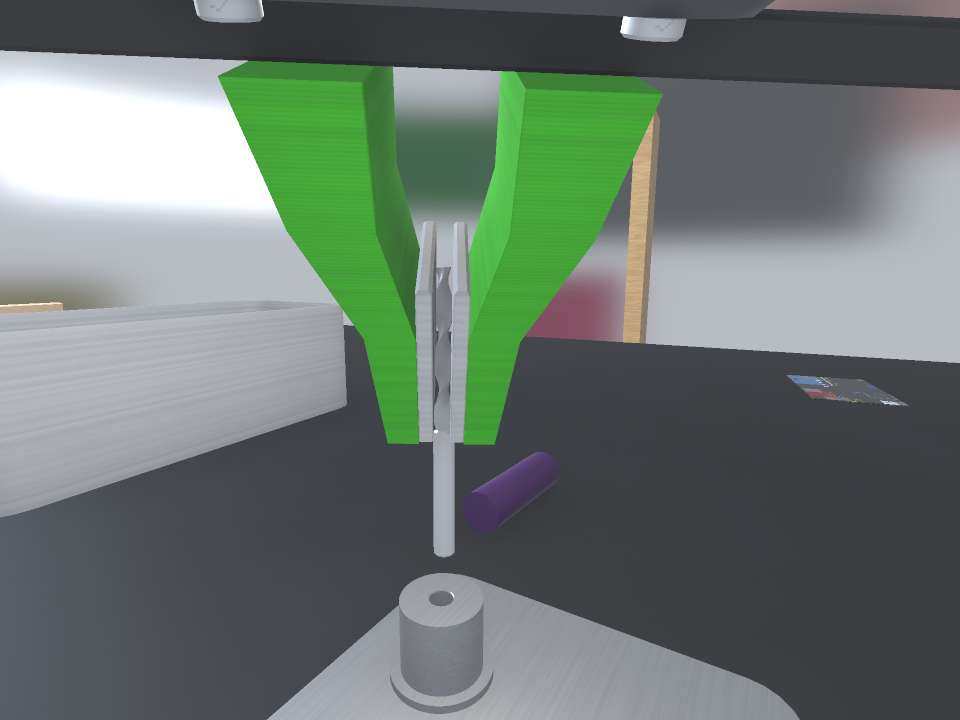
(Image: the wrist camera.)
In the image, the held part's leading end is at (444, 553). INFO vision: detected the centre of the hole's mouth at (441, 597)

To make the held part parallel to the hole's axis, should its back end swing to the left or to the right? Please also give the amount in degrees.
0 degrees
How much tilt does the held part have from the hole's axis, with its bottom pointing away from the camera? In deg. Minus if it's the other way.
-4
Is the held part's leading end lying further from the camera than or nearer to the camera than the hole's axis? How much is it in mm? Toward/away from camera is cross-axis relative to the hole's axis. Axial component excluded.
1.0 mm nearer
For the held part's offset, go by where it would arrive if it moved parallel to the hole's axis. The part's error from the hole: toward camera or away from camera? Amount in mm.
Toward camera, 1.0 mm.
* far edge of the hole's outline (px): (441, 590)
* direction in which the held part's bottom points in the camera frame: [0.00, 0.99, 0.11]
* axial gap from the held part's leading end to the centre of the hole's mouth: 9.5 mm
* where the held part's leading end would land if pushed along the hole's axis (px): (444, 601)
